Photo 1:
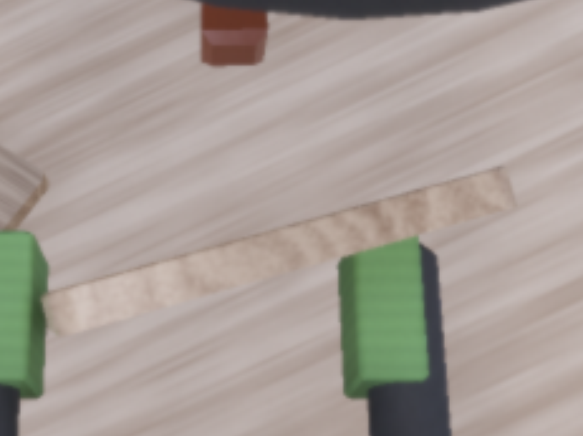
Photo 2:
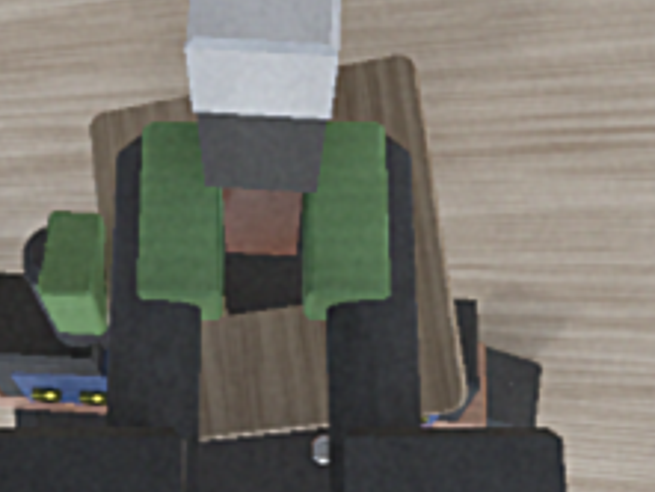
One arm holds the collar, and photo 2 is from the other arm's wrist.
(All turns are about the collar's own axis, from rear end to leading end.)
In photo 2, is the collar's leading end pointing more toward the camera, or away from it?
Toward
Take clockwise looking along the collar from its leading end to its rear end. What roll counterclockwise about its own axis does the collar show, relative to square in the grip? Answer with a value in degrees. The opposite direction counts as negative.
+10.8
